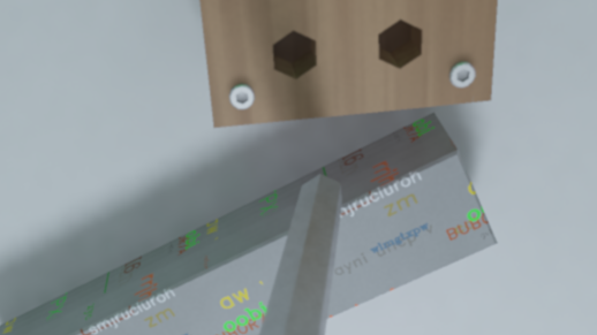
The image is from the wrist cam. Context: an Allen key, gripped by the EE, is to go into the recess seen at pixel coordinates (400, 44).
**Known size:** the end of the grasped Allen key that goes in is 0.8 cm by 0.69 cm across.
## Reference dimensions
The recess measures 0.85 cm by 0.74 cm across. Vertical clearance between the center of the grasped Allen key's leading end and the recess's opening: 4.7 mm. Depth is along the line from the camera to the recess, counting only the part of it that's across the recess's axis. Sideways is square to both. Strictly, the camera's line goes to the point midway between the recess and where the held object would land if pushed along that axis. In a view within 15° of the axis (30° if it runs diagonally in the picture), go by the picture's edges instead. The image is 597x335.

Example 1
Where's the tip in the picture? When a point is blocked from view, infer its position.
(322, 194)

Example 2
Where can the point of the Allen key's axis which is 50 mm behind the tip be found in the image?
(298, 310)

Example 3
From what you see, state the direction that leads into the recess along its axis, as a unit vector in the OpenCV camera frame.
[-0.02, -0.52, 0.85]

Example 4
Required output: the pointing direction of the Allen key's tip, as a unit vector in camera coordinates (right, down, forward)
[0.16, -0.39, 0.91]

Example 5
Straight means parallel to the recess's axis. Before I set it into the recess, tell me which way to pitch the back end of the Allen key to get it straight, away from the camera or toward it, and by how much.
Away from the camera by 12°

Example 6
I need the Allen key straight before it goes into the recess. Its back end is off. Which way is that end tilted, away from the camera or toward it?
Toward the camera.

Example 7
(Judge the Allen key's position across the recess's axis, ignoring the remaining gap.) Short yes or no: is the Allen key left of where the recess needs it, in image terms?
Yes

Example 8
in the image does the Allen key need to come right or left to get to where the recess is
right

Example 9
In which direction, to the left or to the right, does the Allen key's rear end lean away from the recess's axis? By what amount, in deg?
Left, 6 degrees

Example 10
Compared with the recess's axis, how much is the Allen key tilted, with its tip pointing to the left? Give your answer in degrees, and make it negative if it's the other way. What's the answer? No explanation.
-6

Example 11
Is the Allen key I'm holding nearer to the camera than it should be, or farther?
It's farther than it should be.

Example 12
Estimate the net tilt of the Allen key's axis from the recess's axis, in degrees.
13 degrees
